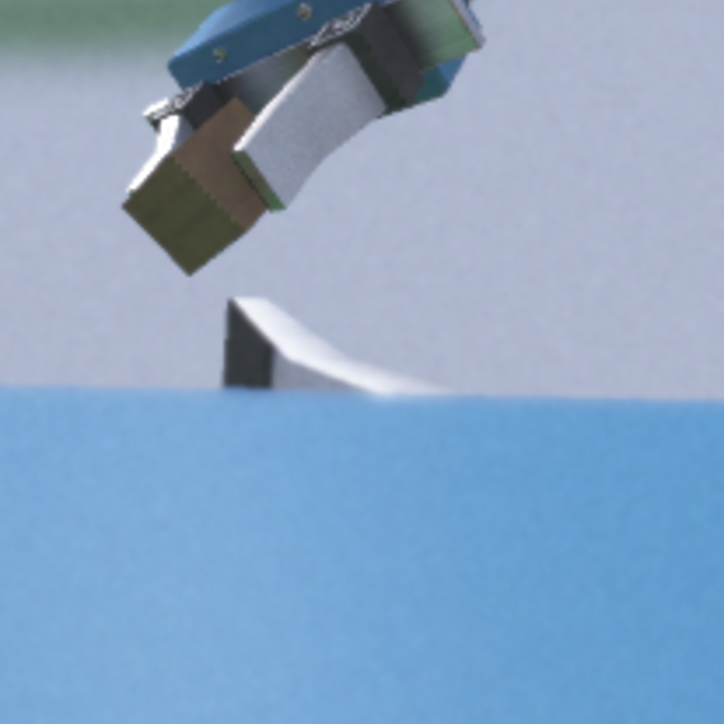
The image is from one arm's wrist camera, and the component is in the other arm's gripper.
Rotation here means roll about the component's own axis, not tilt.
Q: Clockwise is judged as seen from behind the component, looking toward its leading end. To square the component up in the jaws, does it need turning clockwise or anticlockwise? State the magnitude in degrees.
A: 18.0° anticlockwise

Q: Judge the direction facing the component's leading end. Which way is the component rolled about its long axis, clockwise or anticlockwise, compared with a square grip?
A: anticlockwise
